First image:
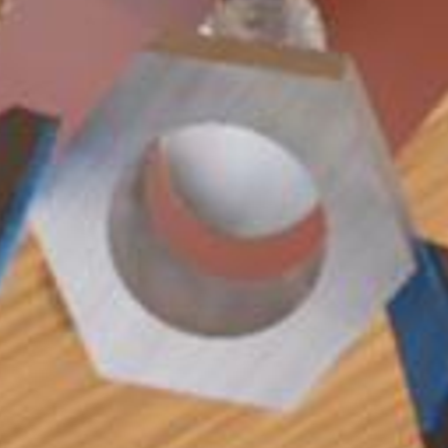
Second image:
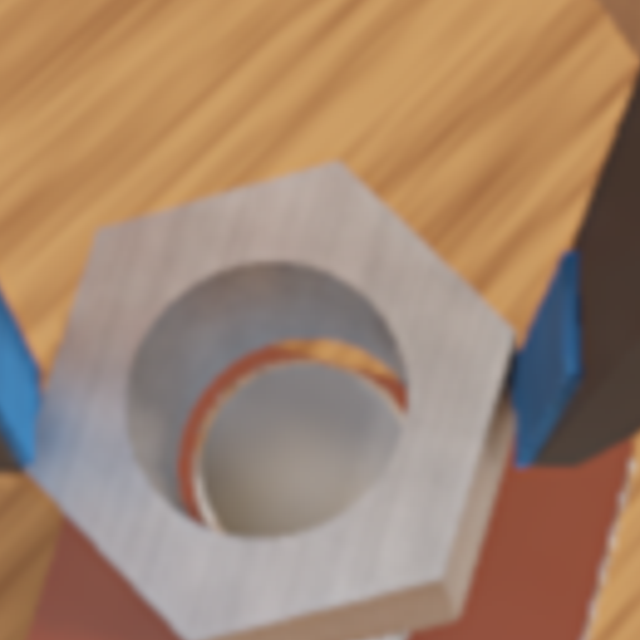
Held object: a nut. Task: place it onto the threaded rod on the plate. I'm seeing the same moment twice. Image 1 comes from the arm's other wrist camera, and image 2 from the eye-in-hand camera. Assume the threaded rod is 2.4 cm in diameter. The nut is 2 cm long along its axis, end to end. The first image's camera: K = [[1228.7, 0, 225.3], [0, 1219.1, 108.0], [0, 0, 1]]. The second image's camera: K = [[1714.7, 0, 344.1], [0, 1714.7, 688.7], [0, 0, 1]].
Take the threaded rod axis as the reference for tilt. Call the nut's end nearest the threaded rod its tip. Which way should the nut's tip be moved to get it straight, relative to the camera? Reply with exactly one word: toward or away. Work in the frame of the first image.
toward
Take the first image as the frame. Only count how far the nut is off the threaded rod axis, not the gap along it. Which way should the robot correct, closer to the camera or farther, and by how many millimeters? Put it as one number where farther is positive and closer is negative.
-1.5 mm
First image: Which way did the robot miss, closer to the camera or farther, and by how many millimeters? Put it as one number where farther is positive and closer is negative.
+1.5 mm
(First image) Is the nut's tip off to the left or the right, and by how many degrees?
The right, 5°
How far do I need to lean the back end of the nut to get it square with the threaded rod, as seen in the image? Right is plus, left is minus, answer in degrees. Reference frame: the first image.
5°
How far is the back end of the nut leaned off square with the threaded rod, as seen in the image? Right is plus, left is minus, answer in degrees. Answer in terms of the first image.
-5°
